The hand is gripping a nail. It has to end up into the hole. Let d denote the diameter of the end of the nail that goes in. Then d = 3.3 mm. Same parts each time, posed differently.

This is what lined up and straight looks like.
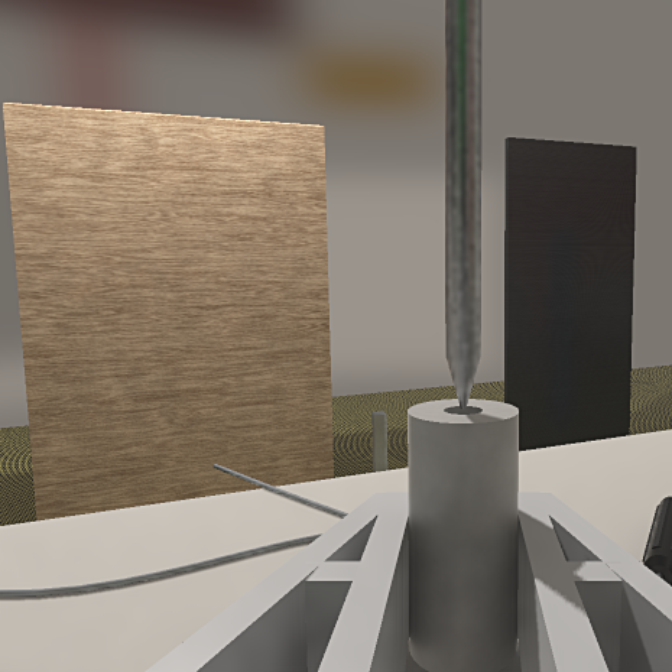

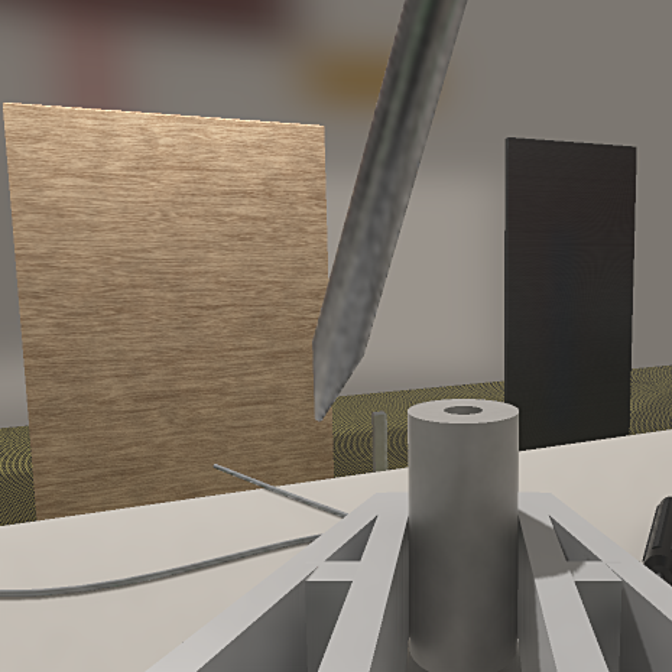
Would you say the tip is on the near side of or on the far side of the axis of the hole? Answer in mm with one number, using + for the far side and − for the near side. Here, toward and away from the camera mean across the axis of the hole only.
-18.0
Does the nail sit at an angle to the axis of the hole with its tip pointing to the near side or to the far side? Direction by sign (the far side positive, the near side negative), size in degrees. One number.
10
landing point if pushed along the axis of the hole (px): (319, 474)

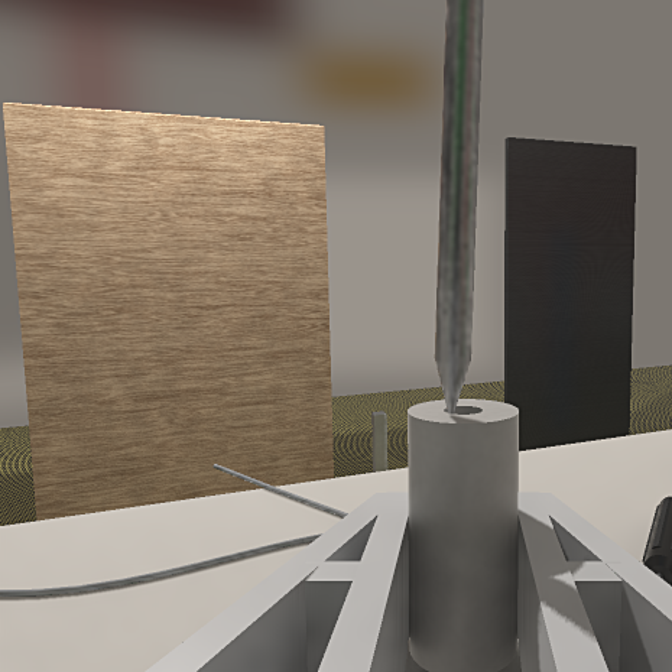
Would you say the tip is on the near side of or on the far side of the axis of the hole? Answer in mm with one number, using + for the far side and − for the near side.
-2.2
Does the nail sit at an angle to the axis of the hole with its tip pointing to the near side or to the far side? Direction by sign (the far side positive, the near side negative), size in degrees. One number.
-3
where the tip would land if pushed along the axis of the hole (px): (451, 415)

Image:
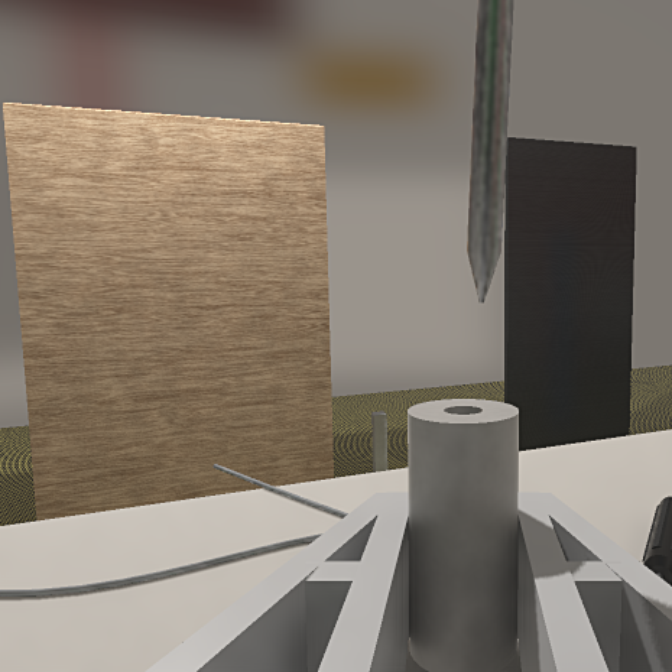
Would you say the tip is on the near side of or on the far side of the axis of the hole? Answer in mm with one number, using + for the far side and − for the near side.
2.8
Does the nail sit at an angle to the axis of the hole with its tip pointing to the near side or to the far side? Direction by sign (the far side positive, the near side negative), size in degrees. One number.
2
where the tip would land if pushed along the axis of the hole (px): (481, 404)

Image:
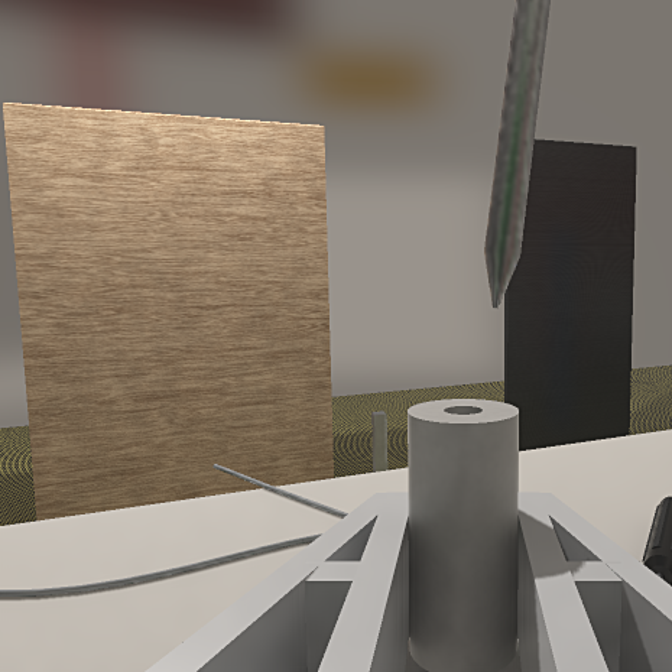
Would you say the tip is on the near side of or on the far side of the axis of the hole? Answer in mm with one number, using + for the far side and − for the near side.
-1.8
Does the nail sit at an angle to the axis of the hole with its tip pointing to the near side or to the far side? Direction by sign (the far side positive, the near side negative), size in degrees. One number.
-11
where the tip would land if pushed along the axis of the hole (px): (495, 414)

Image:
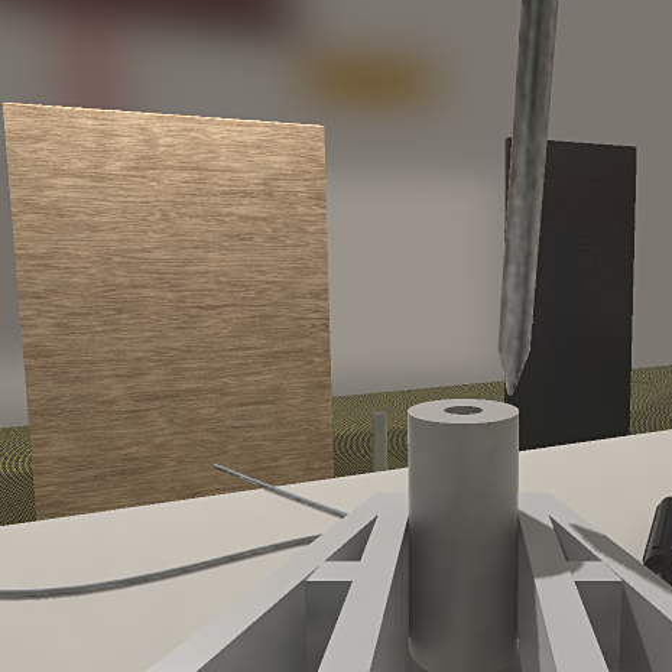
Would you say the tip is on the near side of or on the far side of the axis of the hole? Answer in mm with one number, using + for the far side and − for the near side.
6.8
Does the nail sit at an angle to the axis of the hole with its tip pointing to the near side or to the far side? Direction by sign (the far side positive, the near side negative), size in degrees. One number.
10
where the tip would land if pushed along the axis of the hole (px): (510, 396)

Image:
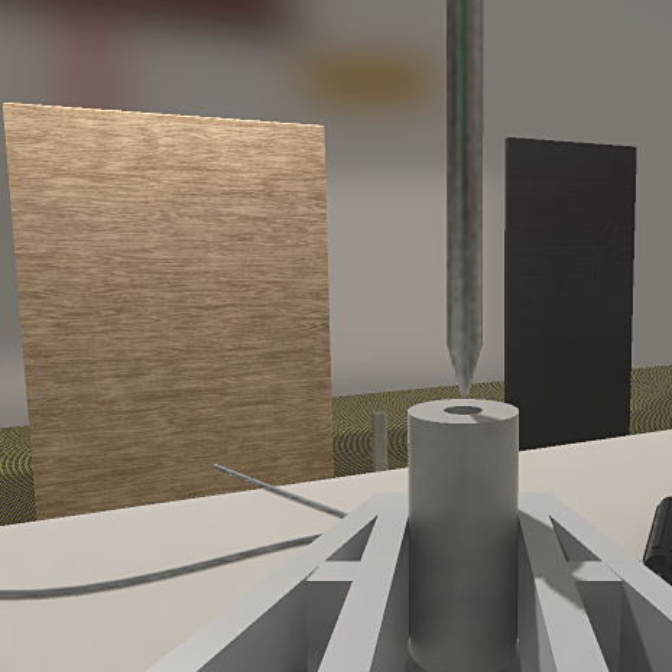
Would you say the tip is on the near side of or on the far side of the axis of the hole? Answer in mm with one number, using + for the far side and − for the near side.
-0.1
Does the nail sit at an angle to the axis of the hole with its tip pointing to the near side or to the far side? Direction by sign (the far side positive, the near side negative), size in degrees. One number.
0
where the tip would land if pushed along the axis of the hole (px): (464, 410)

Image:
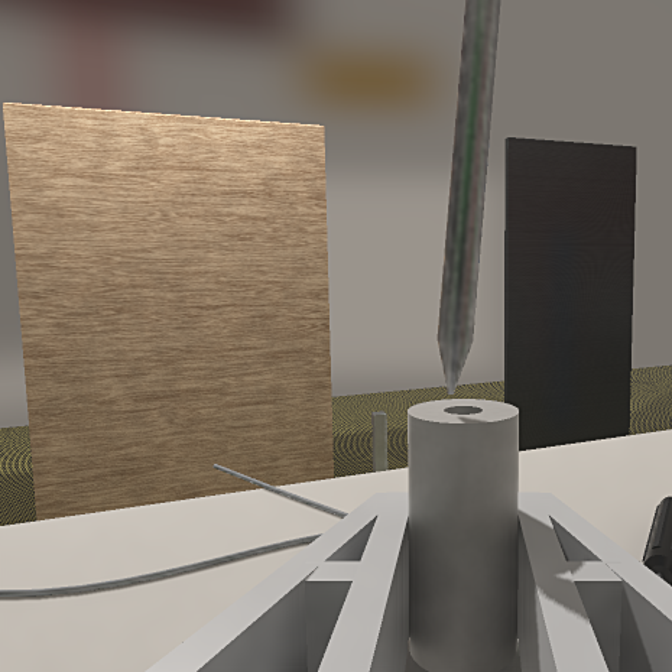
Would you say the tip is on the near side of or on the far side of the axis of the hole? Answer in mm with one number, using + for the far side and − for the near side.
-1.3
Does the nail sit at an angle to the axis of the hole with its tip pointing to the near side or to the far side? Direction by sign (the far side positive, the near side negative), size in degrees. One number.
-7
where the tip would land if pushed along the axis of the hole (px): (450, 413)
